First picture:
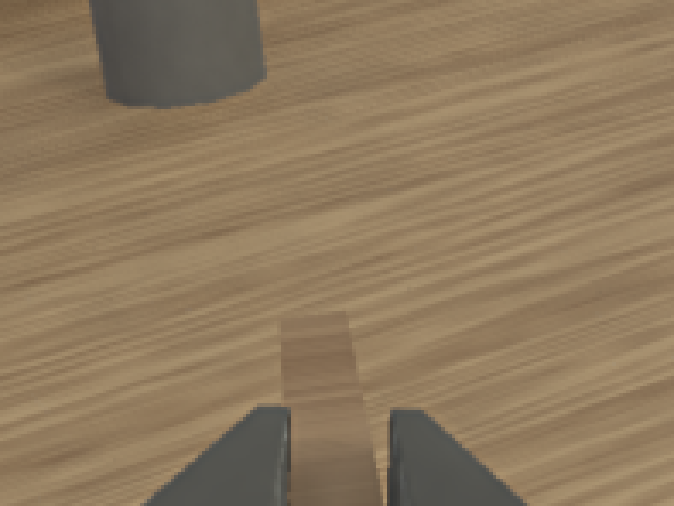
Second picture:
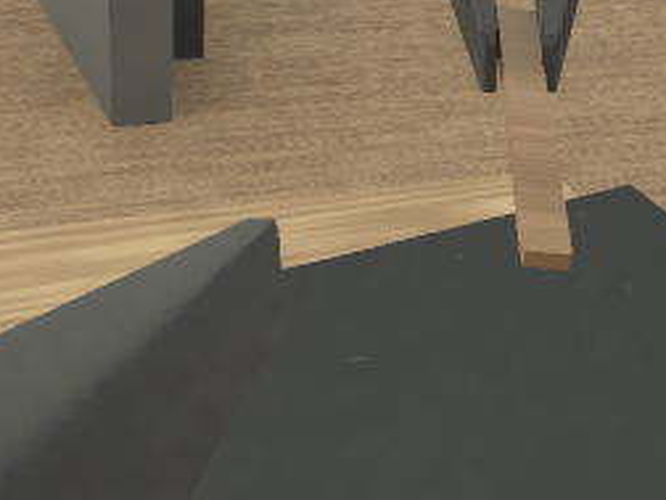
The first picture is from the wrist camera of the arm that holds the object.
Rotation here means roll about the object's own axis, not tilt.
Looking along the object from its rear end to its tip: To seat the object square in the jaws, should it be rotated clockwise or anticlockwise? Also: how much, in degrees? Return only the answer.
Clockwise, 9 deg
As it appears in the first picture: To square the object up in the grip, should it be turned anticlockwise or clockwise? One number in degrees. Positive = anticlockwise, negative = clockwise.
-9
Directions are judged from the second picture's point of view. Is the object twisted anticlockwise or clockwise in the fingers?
Clockwise
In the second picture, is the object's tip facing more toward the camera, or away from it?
Toward
